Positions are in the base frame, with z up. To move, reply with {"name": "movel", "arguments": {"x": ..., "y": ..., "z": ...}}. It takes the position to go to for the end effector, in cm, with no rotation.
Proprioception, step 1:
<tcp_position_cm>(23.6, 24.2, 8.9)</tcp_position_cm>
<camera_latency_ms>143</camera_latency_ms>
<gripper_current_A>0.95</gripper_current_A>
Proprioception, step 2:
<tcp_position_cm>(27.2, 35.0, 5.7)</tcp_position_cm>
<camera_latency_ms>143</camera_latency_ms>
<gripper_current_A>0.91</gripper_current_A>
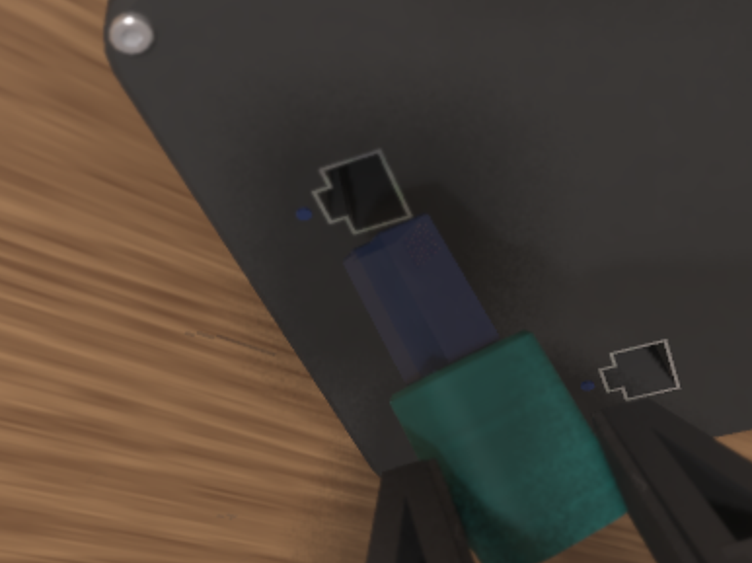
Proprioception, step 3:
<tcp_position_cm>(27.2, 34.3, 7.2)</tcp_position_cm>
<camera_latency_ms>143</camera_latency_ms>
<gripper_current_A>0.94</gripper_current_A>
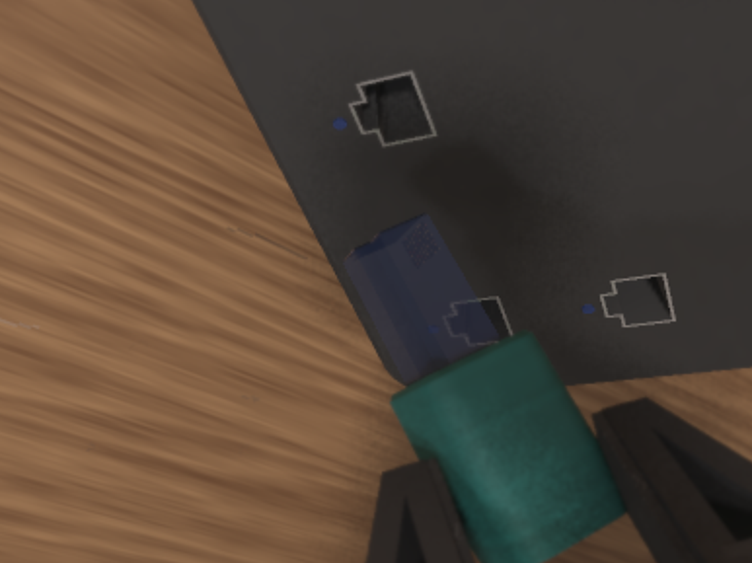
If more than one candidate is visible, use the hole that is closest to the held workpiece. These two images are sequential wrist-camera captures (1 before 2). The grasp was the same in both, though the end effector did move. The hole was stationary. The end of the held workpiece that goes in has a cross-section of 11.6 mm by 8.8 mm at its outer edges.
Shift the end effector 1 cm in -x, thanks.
{"name": "movel", "arguments": {"x": 26.2, "y": 34.3, "z": 7.2}}
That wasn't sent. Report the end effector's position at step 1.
(23.6, 24.2, 8.9)
